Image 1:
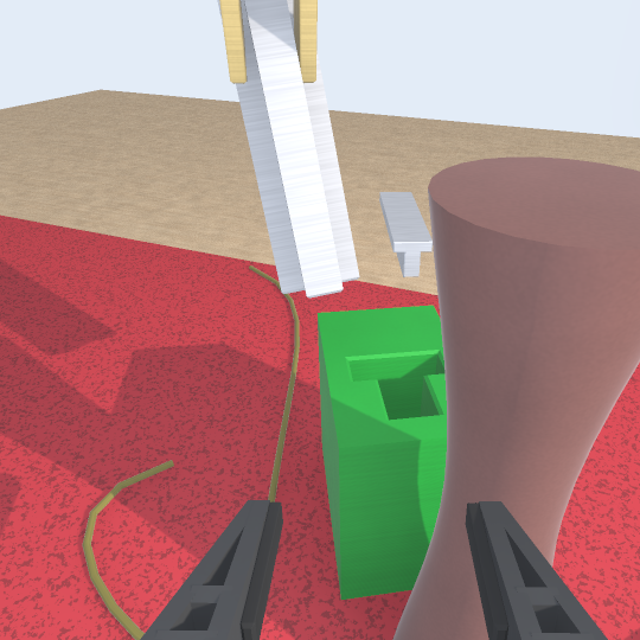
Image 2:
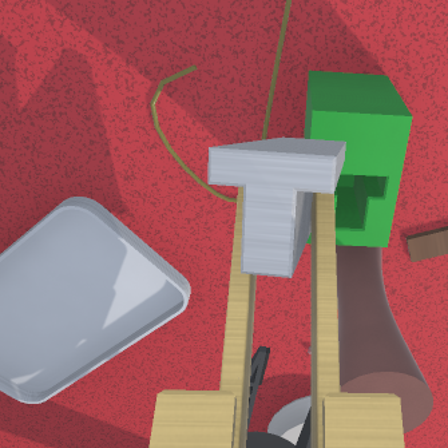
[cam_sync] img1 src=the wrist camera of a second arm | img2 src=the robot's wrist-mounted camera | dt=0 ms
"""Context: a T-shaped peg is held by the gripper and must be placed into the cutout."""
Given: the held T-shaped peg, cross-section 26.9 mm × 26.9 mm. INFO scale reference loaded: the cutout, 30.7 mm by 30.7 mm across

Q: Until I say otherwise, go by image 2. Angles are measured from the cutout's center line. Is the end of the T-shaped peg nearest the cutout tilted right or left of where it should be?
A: right

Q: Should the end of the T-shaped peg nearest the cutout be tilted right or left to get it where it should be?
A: left

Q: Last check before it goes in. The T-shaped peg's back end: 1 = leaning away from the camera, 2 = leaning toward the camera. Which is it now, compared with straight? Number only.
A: 2

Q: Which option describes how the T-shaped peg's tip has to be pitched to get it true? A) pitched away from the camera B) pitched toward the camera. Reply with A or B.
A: B

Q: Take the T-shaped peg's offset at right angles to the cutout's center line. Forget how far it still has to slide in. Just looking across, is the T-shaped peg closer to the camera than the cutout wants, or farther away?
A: closer

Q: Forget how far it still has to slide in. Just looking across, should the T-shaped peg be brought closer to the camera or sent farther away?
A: farther away

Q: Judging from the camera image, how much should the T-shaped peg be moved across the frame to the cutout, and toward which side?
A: 15.8 mm toward the right

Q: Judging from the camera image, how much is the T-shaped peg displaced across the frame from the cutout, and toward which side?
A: 15.8 mm toward the left
